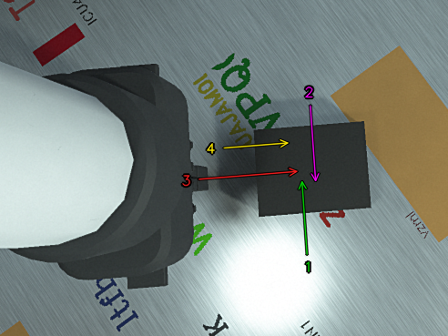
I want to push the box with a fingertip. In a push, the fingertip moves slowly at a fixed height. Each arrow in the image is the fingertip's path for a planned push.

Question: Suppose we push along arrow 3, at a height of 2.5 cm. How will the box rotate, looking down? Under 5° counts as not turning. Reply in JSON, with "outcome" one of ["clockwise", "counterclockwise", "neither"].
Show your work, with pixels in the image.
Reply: The push goes from (198, 179) to (296, 171).
In the image, it goes mostly right.
The center of mass is at (313, 169).
The push's line passes through the center of mass.
Pushing right, through the center of mass, slides it with almost no turn.
Answer: {"outcome": "neither"}
